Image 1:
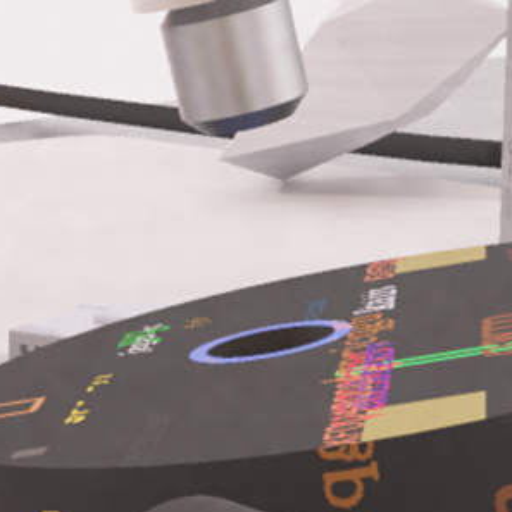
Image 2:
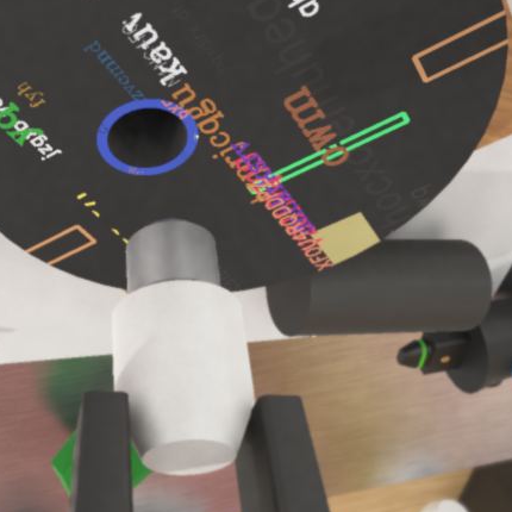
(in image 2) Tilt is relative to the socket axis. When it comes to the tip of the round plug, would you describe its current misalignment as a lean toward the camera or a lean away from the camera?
Toward

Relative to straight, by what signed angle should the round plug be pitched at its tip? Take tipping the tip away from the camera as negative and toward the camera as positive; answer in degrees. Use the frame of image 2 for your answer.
-4°

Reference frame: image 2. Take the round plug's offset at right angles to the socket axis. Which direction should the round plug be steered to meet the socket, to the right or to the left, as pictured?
It should be steered to the left.

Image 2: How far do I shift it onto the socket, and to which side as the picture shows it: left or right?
2 mm to the left

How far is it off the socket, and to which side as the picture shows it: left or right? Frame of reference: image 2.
2 mm to the right
